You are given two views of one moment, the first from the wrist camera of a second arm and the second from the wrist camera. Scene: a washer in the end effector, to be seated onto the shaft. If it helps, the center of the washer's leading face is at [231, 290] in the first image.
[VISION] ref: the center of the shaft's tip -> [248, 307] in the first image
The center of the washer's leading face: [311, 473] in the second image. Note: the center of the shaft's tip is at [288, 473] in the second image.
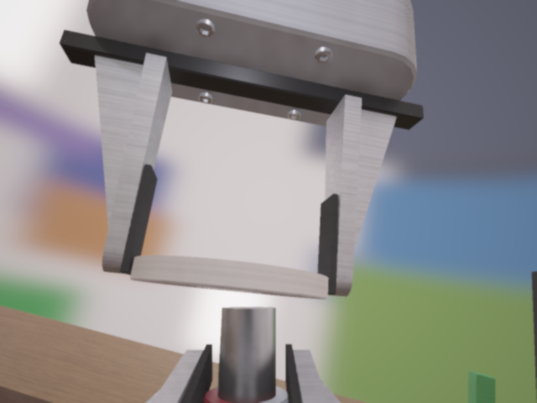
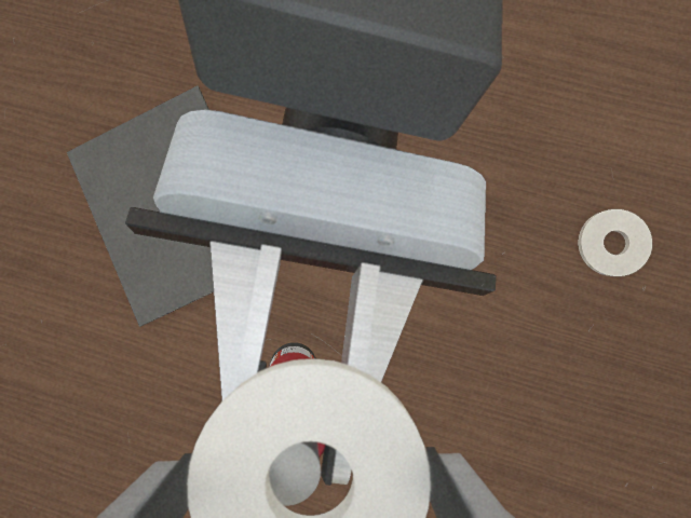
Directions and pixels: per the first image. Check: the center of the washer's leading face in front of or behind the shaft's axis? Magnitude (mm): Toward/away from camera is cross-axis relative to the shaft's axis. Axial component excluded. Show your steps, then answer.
The first image: leading end at [231, 290], shaft at [248, 307]
The second image: leading end at [311, 473], shaft at [288, 473]
Let g be the gap along the axis, d the offset away from the first image's camera, and s the offset to the right in the first image
s ≈ -4.9 mm
In the first image it looks 4.3 mm out along the axis: 1.0 g + 0.04 d = 4.3
In the second image it looks 0.1 mm out along the axis: 0.46 g + 0.89 d - 0.04 s = 0.1
Solving: g = 4.4 mm, d = -2.4 mm
Answer: in front, 2.4 mm
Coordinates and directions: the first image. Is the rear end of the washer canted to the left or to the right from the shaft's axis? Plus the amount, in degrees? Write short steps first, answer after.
Leading end at [231, 290]
10 mm back along its center line: [235, 252]
If it were straight, that would be at [232, 252]
The difference has a component of 3.2 px to the right
At about 3.63 px/mm, that's 3.2 / 3.63 = 0.9 mm
Its rear end leans asin(0.9 / 10) = 5° that way, so its leading end points to the left
Answer: right, 5 degrees
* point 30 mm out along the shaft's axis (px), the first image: [251, 201]
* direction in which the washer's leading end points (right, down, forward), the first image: [-0.09, 0.95, -0.30]
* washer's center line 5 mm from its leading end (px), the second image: [310, 485]
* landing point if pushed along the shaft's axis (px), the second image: [310, 463]
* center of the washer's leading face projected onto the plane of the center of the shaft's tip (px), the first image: [230, 307]
